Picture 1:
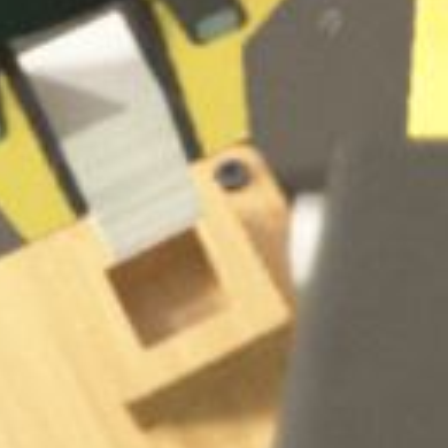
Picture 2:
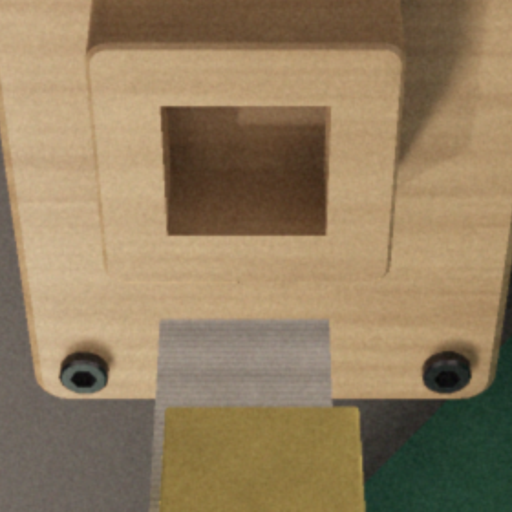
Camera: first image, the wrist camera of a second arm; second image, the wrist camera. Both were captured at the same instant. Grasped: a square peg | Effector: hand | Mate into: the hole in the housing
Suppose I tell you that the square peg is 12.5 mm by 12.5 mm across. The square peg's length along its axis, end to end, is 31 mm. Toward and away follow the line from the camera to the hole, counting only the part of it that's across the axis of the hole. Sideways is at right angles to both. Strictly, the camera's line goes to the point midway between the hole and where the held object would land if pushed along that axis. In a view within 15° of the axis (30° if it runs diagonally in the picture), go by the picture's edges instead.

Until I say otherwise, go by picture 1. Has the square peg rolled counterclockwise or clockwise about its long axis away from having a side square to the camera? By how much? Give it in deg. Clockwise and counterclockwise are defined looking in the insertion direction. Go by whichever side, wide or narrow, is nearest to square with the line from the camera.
counterclockwise, 5°

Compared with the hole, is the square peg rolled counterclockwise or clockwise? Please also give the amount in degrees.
0°

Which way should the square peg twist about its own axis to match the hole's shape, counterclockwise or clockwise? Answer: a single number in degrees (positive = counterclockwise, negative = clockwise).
0
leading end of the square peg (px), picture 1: x=140, y=201
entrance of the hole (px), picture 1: x=169, y=286
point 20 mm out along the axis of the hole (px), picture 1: x=142, y=222
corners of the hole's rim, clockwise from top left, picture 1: x=102, y=270, x=194, y=224, x=238, y=303, x=143, y=352
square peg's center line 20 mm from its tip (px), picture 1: x=108, y=124
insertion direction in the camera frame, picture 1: [0.01, 0.50, 0.87]
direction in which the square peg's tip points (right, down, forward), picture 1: [0.01, 0.50, 0.87]
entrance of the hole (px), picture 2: x=246, y=173
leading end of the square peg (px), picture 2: x=245, y=377
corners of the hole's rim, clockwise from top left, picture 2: x=159, y=106, x=331, y=106, x=326, y=235, x=167, y=236
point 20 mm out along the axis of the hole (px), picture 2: x=245, y=337
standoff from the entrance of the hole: 25 mm
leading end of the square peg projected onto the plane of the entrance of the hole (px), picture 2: x=246, y=166
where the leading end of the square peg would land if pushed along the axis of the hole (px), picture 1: x=175, y=284
